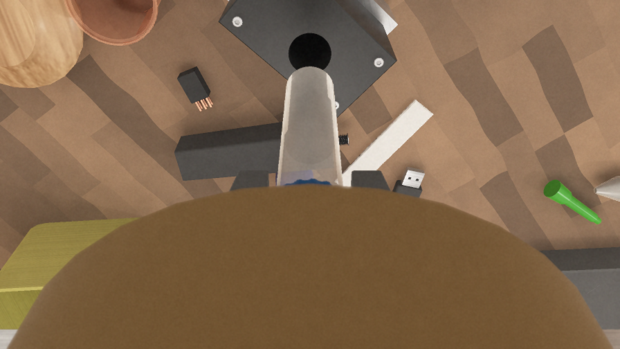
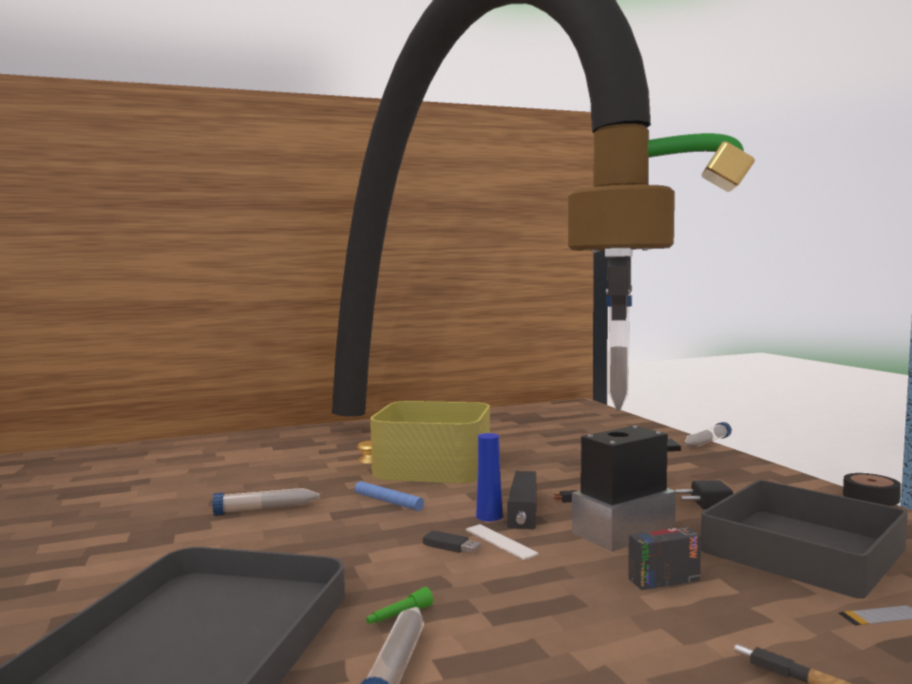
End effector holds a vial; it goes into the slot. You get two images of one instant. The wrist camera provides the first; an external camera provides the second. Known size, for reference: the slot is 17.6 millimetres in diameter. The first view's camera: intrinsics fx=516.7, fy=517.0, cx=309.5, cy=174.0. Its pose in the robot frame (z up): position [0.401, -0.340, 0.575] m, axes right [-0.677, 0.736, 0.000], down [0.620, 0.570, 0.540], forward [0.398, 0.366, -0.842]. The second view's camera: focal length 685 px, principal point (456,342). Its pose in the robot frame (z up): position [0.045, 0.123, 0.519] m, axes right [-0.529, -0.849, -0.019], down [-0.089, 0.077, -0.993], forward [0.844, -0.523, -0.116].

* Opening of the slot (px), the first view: (309,54)
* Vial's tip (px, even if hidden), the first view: (309,73)
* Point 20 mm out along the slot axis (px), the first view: (309,72)
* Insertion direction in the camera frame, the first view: [0.00, -0.54, 0.84]
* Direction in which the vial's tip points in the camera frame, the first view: [0.00, -0.54, 0.84]
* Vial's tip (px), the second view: (618,410)
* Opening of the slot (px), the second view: (618,434)
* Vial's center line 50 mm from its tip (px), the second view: (618,351)
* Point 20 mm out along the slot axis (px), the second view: (618,411)
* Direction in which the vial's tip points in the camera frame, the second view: [0.02, 0.99, 0.12]
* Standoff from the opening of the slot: 20.6 mm
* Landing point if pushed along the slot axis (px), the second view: (618,434)
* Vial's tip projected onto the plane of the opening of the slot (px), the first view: (309,54)
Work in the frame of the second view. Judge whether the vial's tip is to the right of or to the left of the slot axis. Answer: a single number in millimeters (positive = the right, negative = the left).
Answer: 0.0
